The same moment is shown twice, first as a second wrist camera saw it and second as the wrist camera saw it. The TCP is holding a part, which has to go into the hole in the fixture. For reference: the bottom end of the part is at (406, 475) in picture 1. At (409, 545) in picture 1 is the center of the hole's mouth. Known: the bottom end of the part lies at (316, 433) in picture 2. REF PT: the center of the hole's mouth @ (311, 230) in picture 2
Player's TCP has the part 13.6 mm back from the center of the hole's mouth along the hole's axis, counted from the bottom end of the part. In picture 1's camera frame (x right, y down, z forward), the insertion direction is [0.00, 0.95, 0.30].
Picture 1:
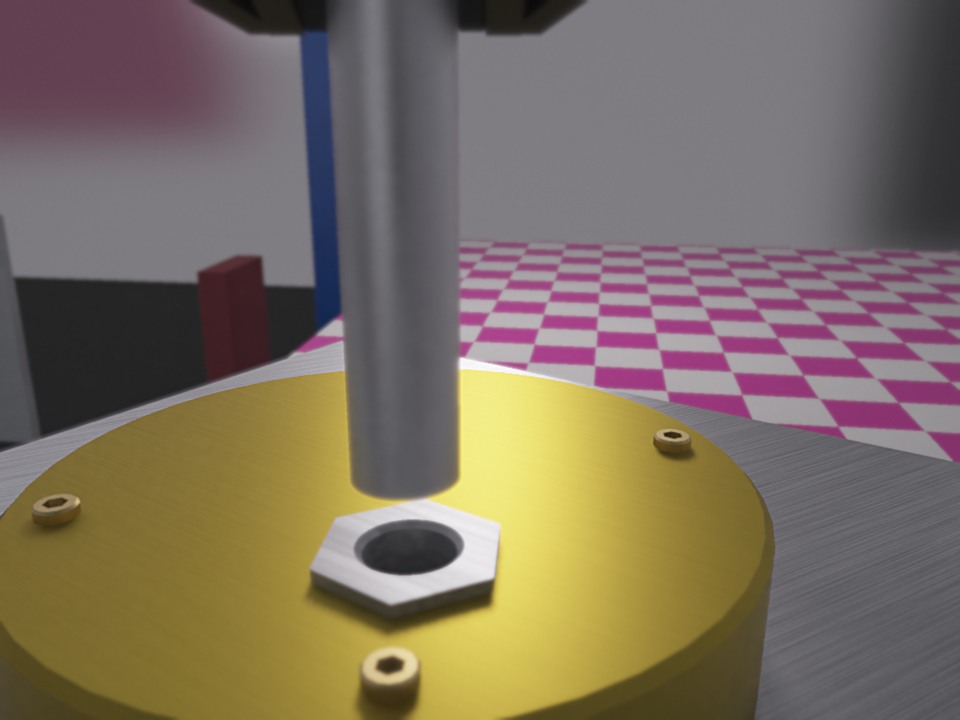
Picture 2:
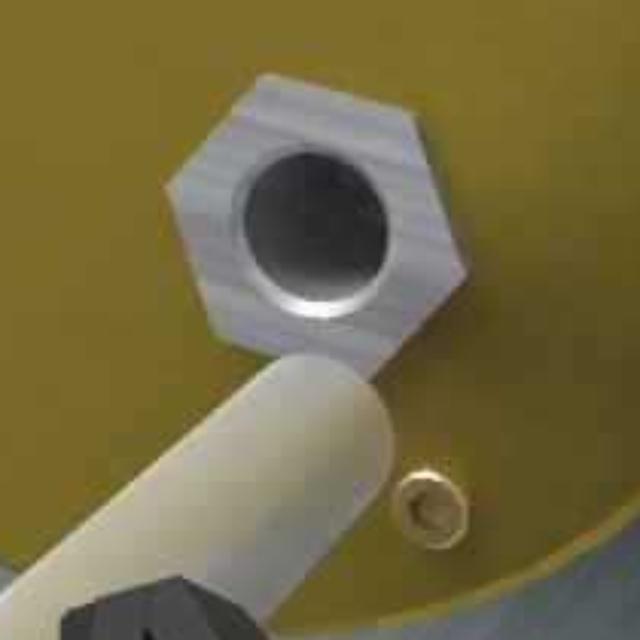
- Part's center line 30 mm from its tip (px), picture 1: (396, 152)
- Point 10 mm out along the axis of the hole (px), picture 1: (407, 464)
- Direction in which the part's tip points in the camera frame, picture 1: [0.00, 0.95, 0.30]
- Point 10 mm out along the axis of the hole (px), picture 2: (260, 268)
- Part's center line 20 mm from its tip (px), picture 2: (198, 550)
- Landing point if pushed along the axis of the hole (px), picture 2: (382, 369)
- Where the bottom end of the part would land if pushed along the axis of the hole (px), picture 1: (409, 600)

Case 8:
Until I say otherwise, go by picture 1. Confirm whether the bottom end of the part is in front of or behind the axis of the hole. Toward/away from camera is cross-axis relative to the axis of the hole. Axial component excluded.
In front

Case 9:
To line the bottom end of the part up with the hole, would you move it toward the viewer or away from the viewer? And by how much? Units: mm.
Away, 10.7 mm

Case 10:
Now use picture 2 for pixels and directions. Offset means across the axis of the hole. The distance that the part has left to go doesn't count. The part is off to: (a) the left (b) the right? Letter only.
b

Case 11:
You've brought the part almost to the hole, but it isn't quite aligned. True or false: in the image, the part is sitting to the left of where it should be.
False
